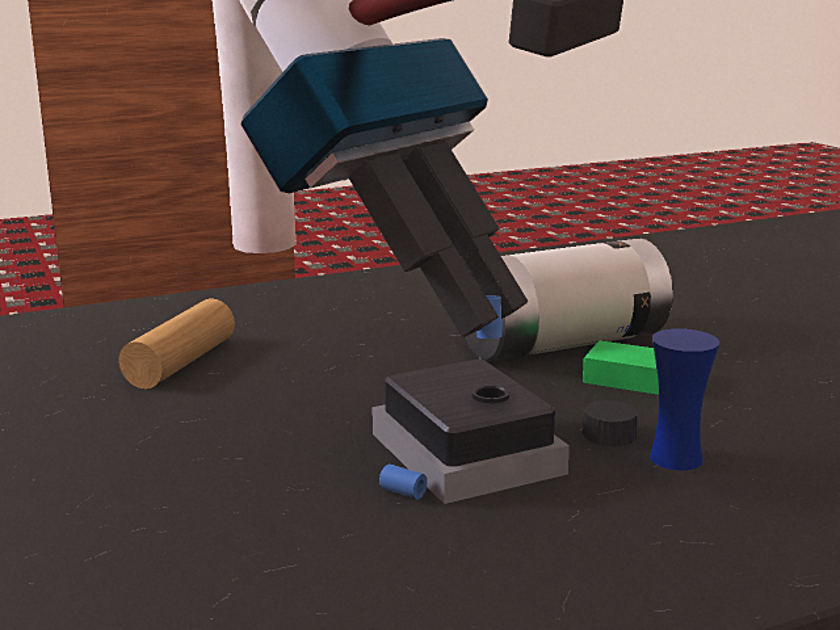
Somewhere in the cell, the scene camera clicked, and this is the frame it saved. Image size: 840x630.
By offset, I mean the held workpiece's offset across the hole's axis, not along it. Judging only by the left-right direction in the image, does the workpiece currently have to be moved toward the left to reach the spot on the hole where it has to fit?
No
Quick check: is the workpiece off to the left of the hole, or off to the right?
It's off to the left.
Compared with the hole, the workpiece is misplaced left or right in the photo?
Left
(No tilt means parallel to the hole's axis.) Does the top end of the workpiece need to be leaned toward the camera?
Yes
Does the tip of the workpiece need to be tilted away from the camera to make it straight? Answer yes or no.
yes
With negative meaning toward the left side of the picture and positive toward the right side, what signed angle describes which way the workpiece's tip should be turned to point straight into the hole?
-3°
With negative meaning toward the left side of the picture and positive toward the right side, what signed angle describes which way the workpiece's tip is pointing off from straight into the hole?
+3°
